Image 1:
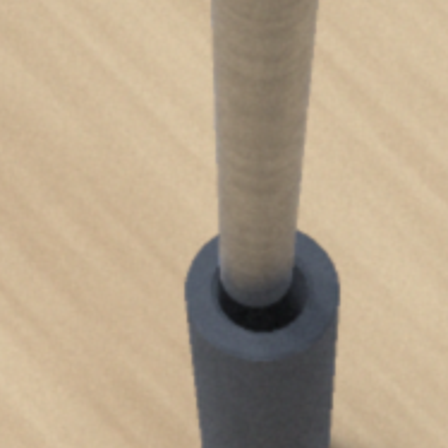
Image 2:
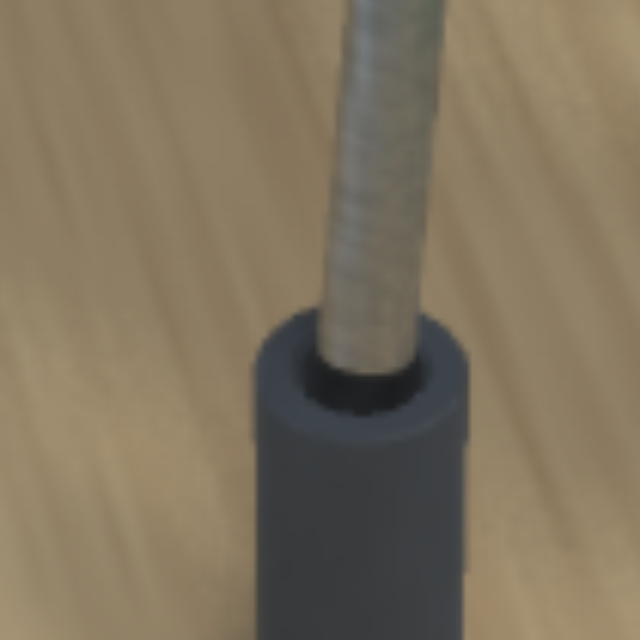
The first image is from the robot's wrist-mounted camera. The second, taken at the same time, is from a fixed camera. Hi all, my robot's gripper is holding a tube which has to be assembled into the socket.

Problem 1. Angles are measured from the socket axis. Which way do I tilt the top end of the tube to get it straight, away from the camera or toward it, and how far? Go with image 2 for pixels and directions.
Toward the camera, 11 degrees
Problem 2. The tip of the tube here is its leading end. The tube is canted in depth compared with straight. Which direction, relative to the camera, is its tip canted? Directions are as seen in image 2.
Toward the camera
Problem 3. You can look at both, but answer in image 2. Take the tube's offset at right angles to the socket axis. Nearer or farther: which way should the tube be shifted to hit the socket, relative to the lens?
Farther
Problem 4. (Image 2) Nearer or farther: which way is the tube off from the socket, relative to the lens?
Nearer
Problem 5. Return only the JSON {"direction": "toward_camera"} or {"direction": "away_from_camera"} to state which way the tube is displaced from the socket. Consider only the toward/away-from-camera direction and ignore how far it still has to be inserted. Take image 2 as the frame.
{"direction": "toward_camera"}
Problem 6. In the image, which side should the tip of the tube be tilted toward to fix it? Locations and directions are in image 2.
Right
